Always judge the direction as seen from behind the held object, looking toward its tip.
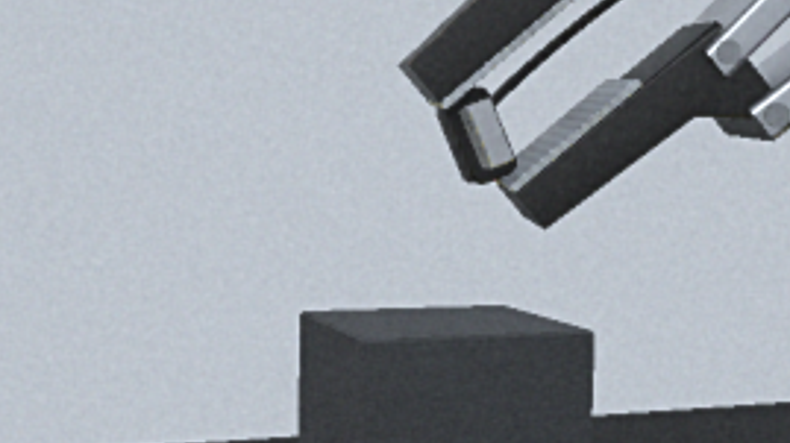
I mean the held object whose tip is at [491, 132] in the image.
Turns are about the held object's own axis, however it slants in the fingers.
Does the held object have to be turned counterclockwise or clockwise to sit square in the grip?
clockwise
